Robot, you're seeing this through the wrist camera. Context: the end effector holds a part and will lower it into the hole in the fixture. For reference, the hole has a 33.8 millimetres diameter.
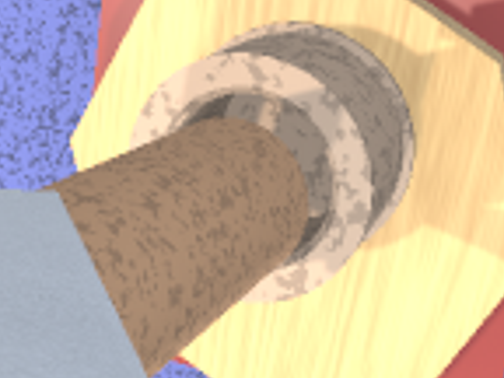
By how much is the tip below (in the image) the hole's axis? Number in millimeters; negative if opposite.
1.6

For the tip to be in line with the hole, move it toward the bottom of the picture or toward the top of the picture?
Up

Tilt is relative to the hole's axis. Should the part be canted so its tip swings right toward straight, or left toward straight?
Left

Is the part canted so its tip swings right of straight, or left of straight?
Right

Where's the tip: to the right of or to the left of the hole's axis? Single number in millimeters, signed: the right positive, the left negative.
-0.5

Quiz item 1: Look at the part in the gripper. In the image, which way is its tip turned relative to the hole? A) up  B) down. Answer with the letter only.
B

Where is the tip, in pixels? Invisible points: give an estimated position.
[233, 196]

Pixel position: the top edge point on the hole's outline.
[250, 95]

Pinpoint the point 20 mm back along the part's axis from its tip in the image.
[193, 221]

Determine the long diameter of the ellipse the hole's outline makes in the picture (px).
176 px

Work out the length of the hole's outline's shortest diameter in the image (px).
160 px

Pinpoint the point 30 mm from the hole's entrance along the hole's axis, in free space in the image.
[189, 224]

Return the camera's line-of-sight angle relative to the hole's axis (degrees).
23 deg

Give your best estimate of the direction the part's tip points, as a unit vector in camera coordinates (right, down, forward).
[0.50, -0.34, 0.80]

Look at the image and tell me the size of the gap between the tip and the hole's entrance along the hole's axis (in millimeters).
5.4 mm

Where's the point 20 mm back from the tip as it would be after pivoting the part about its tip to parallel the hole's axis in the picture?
[196, 225]

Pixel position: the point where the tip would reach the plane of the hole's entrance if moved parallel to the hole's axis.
[242, 189]
